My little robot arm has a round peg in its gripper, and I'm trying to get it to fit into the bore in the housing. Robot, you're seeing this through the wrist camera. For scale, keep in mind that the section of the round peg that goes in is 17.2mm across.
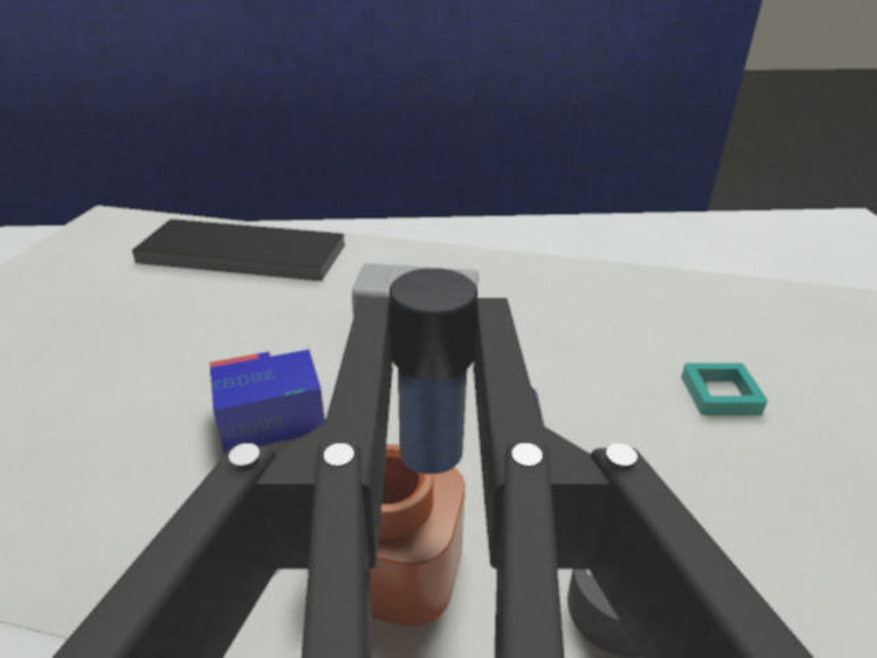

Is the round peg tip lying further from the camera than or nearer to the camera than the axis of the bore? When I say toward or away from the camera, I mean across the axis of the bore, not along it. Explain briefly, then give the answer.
Bottom at [431, 450], bore at [387, 475]
Gap along the axis ≈ 18.9 mm
Pushed straight in, it lands at [431, 498]
Its miss has a component of 24.3 px nearer to the camera
Scale that way ≈ 2.64 px/mm
Offset = 24.3 / 2.64 = 9.2 mm
Final answer: Nearer
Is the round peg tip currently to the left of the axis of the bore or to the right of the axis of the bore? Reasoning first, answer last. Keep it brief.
Bottom at [431, 450], bore at [387, 475]
Gap along the axis ≈ 18.9 mm
Pushed straight in, it lands at [431, 498]
Its miss has a component of 43.2 px to the right
Scale that way ≈ 3.46 px/mm
Offset = 43.2 / 3.46 = 12.5 mm
Final answer: Right
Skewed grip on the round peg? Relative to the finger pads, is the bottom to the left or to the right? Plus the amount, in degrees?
Left, 1 degree
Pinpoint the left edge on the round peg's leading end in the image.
[399, 451]
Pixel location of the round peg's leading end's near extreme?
[432, 474]
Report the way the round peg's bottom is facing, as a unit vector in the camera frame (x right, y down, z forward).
[-0.01, 0.83, 0.56]
